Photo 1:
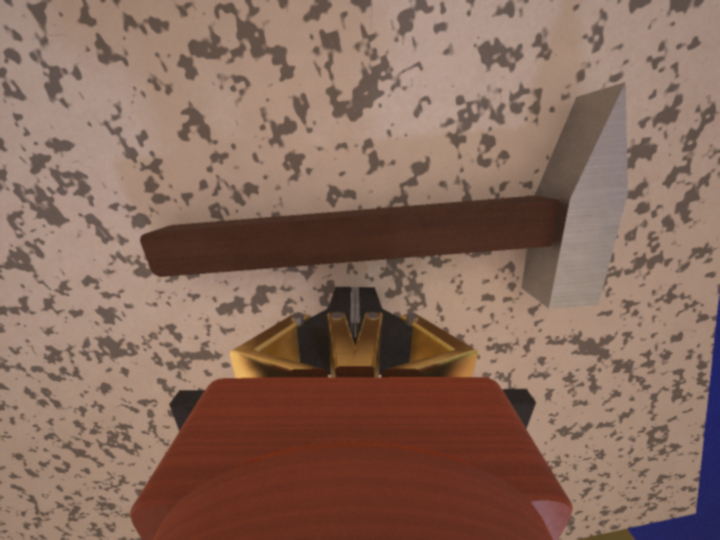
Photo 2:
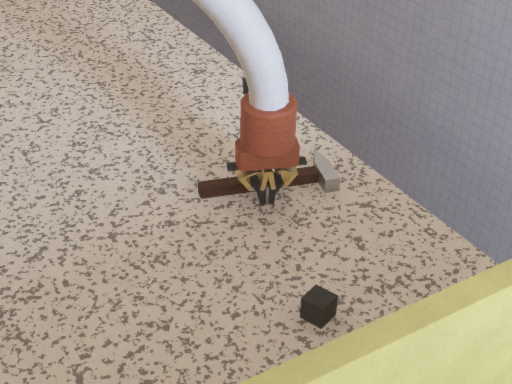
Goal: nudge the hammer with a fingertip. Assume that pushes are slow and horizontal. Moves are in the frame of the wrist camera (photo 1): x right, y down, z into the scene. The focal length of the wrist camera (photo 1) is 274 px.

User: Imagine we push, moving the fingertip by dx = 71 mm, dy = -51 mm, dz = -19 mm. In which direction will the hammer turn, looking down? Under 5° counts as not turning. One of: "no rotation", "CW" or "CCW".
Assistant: CW

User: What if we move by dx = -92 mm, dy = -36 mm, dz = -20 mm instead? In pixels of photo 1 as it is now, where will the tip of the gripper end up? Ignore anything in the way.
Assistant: [140, 229]
